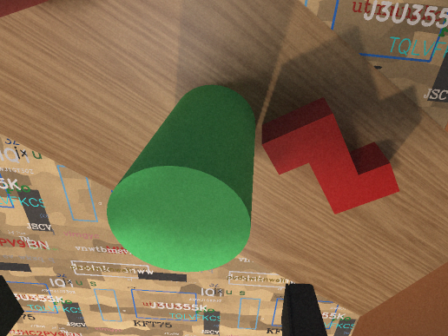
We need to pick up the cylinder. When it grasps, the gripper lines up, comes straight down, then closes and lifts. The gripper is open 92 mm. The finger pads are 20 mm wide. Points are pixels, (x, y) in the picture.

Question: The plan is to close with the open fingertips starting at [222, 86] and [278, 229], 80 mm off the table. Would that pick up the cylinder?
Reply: No
